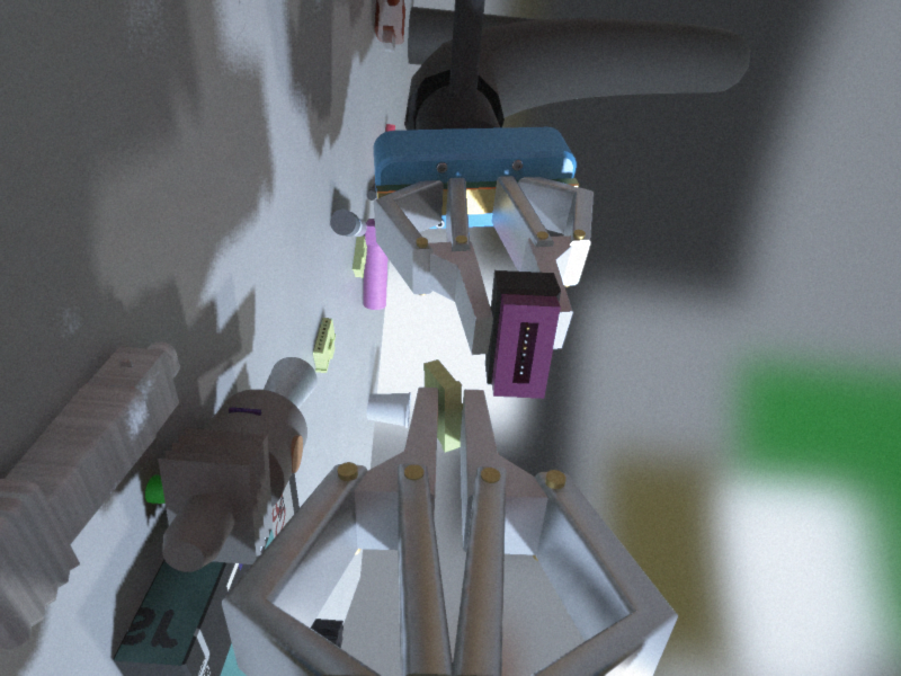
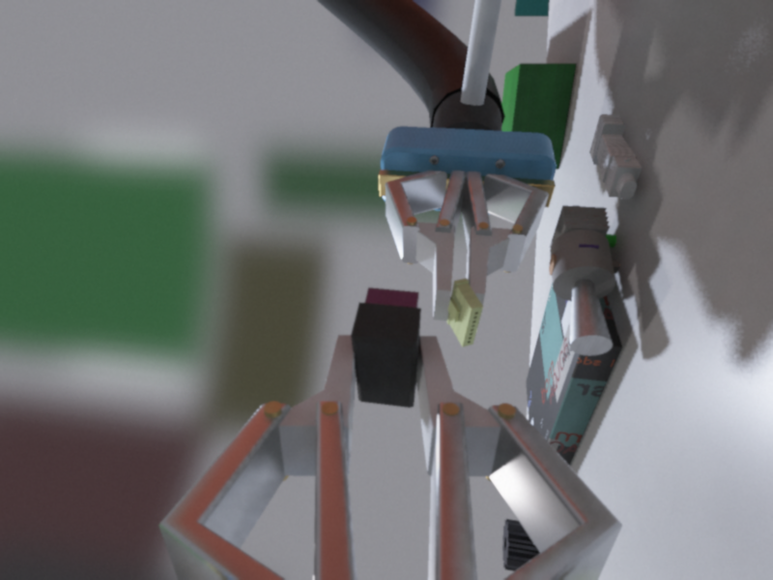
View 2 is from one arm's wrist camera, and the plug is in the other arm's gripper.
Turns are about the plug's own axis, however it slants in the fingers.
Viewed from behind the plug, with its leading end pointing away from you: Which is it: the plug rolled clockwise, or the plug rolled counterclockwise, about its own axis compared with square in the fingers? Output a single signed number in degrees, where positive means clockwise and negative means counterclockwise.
-3

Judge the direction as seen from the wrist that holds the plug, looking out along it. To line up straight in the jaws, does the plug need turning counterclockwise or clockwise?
Clockwise

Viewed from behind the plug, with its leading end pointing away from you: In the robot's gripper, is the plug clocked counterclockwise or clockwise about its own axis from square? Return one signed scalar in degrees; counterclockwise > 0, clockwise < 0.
3
